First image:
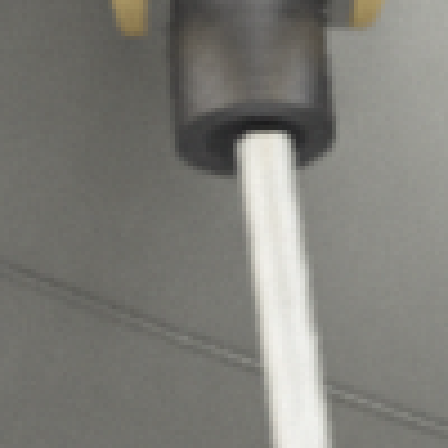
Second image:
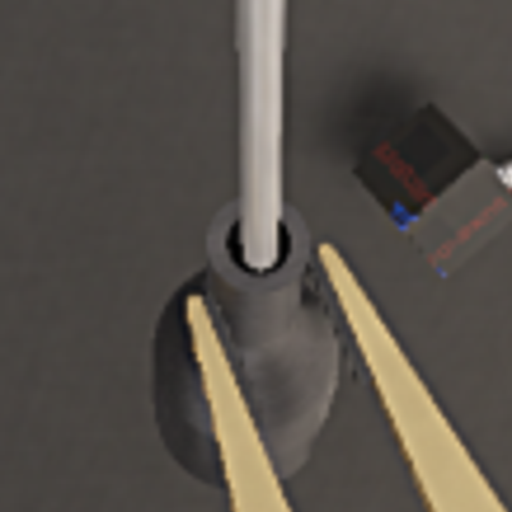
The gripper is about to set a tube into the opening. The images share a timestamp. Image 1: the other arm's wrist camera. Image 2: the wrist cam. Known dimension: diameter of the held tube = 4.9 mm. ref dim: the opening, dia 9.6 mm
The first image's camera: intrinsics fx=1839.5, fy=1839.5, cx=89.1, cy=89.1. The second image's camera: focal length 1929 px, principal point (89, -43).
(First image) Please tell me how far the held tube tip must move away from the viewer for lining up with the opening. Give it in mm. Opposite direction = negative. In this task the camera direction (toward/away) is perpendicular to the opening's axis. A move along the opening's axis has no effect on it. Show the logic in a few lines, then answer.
The first image: tip at (264, 145), opening at (255, 140)
The second image: tip at (260, 252), opening at (258, 243)
Let g be the gap along the axis, d the offset away from the first image's camera, and s the offset to the right in the first image
s ≈ 0.8 mm
In the first image it looks 0.5 mm out along the axis: 0.88 g + 0.47 d = 0.5
In the second image it looks -1.3 mm out along the axis: 0.31 g + 0.77 d - 0.56 s = -1.3
Solving: g = 1.5 mm, d = -1.7 mm
=> 1.7
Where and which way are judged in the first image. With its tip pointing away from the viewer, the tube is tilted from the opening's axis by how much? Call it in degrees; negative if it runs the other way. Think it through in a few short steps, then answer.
Tip at (264, 145)
20 mm back along its center line: (289, 350)
If it were straight, that would be at (281, 350)
The difference has a component of 1.4 px away from the viewer
At about 4.26 px/mm, that's 1.4 / 4.26 = 0.3 mm
Its back end leans asin(0.3 / 20) = 1° that way, so its tip points toward the viewer
=> -1
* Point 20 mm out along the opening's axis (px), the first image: (272, 341)
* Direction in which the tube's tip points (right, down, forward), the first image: [-0.07, -0.87, 0.49]
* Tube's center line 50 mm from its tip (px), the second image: (260, 128)
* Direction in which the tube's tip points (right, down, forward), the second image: [0.08, 0.44, 0.89]
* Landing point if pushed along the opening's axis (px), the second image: (259, 255)
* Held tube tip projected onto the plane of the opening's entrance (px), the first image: (262, 131)
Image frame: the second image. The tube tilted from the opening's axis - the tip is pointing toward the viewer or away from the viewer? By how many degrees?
0 degrees
